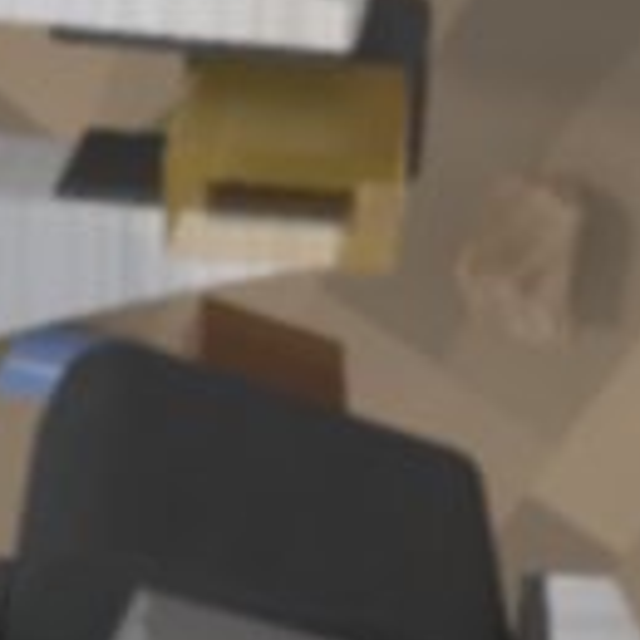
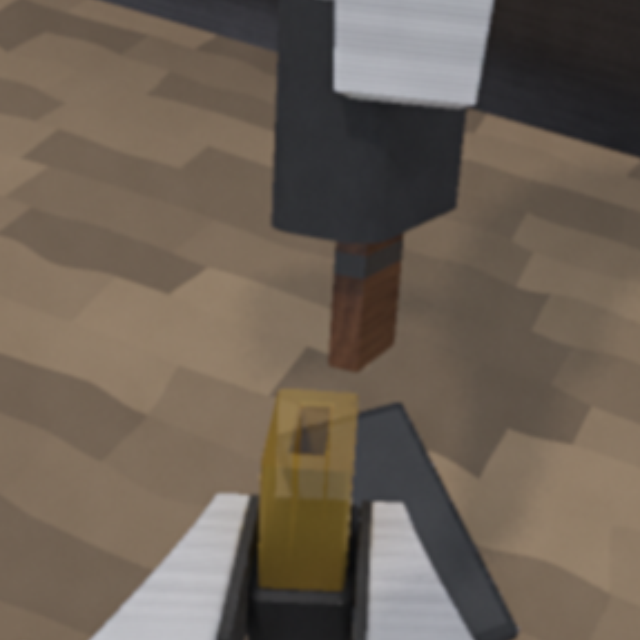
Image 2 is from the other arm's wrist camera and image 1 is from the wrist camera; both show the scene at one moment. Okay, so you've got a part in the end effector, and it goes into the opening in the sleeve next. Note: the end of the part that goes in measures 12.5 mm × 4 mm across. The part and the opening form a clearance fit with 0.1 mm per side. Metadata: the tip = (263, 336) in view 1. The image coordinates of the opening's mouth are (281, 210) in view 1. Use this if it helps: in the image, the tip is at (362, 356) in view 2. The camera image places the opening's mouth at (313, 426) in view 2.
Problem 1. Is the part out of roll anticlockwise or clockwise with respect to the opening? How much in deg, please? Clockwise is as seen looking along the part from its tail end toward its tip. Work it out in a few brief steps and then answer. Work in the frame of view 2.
Across its tip, its midline runs from (349, 353) to (376, 358)
Matched to the opening, that would run from (347, 354) to (377, 357)
So it's rolled about 22° clockwise
So: 22° clockwise
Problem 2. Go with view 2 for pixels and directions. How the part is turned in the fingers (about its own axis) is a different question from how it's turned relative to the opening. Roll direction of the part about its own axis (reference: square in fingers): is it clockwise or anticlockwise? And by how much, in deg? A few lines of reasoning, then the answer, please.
Across its tip, its midline runs from (349, 353) to (376, 358)
Square in the fingers, that would run from (347, 354) to (377, 357)
So it's rolled about 22° clockwise
So: 22° clockwise
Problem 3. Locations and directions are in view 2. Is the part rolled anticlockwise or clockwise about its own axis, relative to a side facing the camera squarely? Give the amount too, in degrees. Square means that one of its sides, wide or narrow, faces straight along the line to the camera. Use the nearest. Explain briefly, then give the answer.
Across its tip, its midline runs from (349, 353) to (376, 358)
Square to the camera, that would run from (347, 354) to (377, 357)
So it's rolled about 22° clockwise
So: 22° clockwise
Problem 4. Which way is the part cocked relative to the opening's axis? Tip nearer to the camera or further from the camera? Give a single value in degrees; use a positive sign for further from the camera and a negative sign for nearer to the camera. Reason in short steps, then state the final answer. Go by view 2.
Tip at (362, 356)
30 mm back along its center line: (380, 121)
If it were straight, that would be at (379, 126)
The difference has a component of 6.9 px further from the camera
At about 1.87 px/mm, that's 6.9 / 1.87 = 3.7 mm
Its tail end leans asin(3.7 / 30) = 7° that way, so its tip points nearer to the camera
So: -7
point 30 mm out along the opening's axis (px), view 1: (237, 398)
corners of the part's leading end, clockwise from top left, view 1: (205, 294), (338, 340), (320, 376), (187, 331)
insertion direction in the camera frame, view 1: [-0.06, -0.46, 0.89]
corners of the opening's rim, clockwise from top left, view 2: (301, 402), (331, 404), (325, 453), (292, 451)
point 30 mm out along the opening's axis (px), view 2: (323, 216)
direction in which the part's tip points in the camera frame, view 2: [-0.10, 0.94, 0.32]
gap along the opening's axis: 11.4 mm
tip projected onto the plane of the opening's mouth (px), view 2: (357, 429)
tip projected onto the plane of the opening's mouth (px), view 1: (278, 269)
